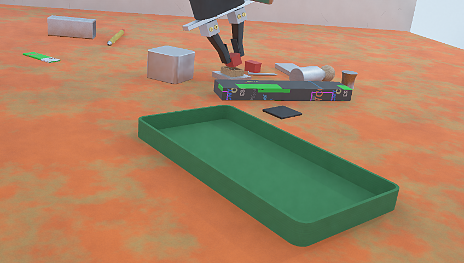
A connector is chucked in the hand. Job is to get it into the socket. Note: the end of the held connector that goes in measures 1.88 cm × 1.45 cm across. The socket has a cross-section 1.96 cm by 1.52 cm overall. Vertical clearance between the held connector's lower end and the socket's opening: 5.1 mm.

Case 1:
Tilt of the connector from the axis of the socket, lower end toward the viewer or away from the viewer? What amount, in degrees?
6 degrees away
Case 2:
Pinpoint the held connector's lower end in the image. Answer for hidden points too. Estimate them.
(234, 64)
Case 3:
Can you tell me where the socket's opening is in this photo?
(232, 68)
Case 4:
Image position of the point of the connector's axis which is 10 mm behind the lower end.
(232, 58)
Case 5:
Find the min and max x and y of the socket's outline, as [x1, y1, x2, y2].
[223, 66, 241, 70]
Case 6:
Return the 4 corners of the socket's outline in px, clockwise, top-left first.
(223, 66), (232, 66), (241, 69), (232, 70)
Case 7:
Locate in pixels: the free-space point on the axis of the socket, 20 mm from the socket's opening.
(234, 53)
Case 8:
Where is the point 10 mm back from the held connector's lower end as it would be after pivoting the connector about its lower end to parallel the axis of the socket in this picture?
(234, 57)
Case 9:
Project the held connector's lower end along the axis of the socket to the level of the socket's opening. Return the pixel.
(233, 68)
